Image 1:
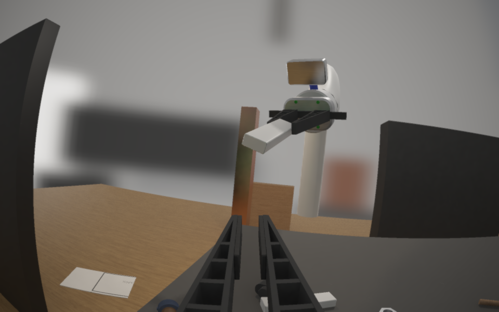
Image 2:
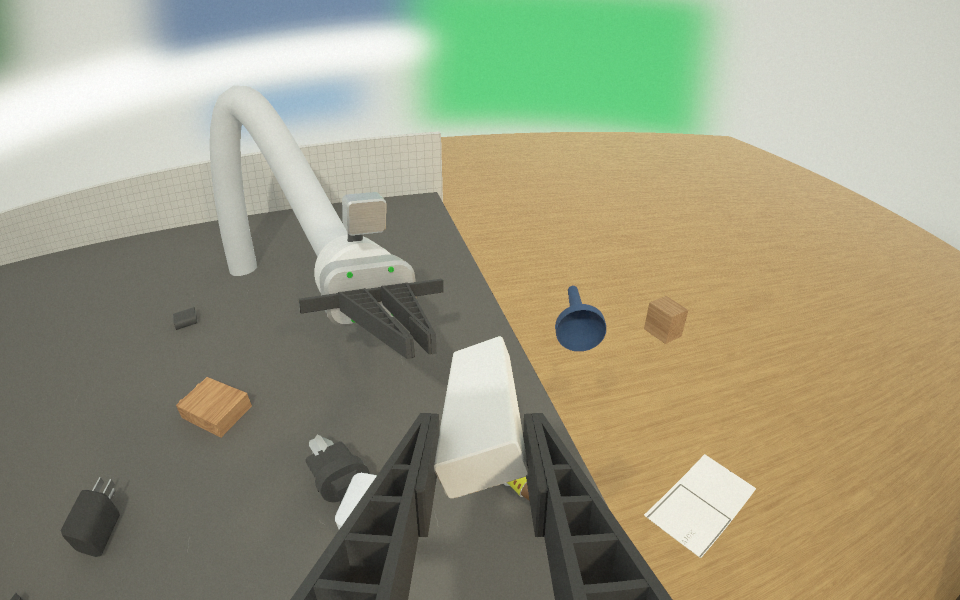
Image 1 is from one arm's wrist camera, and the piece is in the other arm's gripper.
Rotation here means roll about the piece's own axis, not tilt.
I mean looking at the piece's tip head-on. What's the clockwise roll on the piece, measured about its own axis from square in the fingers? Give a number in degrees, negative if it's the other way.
20.3
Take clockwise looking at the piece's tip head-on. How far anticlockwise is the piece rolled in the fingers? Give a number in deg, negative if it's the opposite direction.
-20.3
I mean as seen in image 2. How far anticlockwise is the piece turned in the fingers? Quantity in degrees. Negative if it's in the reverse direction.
20.3
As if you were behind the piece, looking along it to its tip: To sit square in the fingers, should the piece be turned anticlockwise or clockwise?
clockwise
